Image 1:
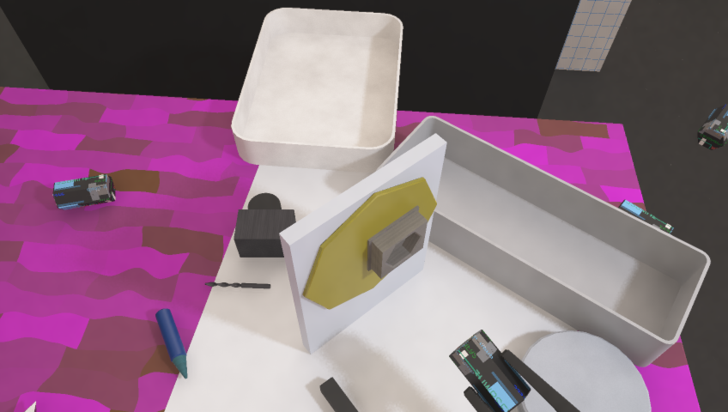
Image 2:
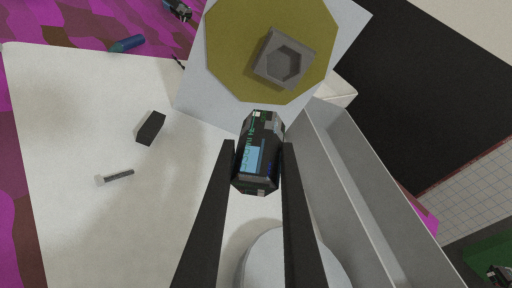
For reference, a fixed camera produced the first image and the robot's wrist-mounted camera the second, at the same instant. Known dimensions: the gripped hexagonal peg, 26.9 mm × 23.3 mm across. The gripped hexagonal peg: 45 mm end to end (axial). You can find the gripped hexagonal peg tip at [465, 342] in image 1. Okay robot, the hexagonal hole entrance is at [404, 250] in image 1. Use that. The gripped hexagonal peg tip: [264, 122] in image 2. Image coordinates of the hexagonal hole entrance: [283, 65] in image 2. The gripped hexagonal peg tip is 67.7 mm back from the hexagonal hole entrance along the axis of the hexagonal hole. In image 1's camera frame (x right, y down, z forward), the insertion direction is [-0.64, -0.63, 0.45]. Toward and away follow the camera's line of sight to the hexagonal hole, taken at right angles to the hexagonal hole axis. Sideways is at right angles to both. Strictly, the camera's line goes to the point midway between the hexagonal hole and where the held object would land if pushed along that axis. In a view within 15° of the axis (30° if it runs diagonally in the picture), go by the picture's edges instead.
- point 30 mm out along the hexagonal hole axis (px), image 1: [435, 281]
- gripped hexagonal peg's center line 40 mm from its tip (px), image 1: [508, 396]
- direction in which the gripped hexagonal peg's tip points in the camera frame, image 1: [-0.61, -0.75, 0.25]
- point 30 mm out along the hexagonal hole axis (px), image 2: [285, 81]
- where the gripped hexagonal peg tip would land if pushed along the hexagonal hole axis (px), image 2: [265, 76]
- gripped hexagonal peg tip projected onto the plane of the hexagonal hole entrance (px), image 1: [393, 268]
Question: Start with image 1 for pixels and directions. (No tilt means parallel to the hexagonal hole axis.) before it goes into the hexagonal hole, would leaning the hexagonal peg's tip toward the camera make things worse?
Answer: yes
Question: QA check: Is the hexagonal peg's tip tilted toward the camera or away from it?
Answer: The tip is tilted 12.4° toward the camera.
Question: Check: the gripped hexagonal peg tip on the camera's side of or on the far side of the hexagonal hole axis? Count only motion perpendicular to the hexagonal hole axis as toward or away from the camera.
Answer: far side
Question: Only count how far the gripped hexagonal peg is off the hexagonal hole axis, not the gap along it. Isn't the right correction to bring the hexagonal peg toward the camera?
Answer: Yes
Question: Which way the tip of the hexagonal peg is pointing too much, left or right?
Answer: It points too much to the right.
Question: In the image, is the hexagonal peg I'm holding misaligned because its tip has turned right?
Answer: Yes
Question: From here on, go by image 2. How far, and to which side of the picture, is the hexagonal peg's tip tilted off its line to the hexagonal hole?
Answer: 7.6° to the right
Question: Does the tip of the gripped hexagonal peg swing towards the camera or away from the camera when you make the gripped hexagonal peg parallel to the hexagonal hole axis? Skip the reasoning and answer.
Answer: away
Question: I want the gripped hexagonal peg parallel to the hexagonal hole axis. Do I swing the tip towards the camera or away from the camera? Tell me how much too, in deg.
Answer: away, 11.4 degrees
